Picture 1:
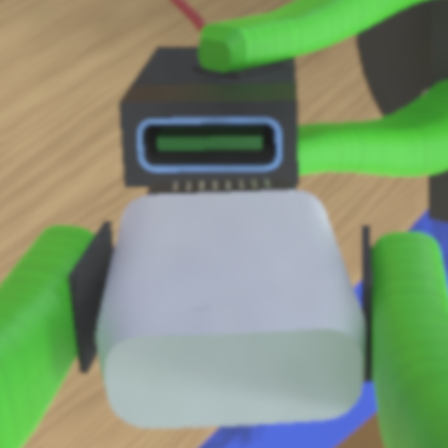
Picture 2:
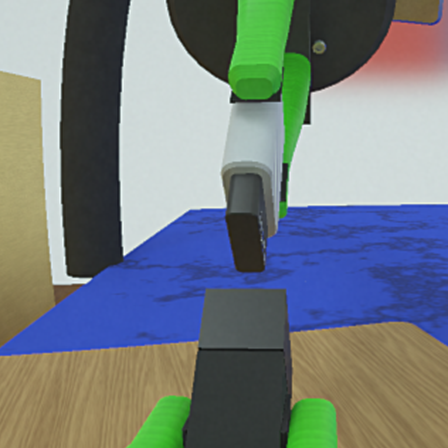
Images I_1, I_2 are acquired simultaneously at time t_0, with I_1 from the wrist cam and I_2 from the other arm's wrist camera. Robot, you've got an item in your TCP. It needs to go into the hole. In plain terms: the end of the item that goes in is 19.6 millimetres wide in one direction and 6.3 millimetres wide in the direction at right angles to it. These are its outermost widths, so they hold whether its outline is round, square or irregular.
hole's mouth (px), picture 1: (209, 144)
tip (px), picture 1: (222, 202)
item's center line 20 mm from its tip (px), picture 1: (225, 262)
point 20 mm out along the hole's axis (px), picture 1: (197, 189)
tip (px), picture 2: (245, 245)
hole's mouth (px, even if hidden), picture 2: (253, 332)
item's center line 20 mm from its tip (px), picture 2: (253, 171)
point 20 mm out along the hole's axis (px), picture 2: (259, 249)
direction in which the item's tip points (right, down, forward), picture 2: [-0.01, 0.82, -0.57]
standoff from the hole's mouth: 1.84 cm
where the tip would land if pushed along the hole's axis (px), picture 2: (237, 323)
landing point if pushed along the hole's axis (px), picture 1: (229, 160)
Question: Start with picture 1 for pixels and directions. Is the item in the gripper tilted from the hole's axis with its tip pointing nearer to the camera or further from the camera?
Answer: further
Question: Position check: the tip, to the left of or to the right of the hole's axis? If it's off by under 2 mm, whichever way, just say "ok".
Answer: right
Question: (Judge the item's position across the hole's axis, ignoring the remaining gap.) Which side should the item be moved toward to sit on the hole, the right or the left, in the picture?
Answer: left
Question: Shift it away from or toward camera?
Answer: Toward
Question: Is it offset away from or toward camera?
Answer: Away
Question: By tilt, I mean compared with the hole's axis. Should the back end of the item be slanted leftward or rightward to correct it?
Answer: It should be slanted leftward.
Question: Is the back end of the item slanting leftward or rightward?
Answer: It slants rightward.
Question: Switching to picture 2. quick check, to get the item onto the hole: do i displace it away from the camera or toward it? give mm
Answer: away from the camera, 2.6 mm
